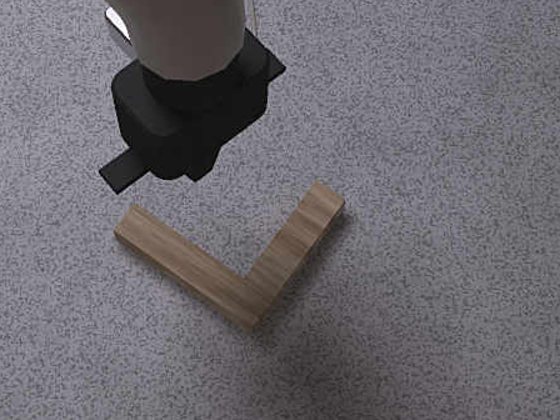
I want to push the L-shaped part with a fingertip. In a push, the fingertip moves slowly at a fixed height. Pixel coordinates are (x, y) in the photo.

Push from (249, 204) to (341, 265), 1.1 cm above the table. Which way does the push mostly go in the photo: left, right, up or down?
right

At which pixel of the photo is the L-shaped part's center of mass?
(236, 257)

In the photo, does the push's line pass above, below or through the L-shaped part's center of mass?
Above it

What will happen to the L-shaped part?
It slides, and turns clockwise by about 35° (seen from above).
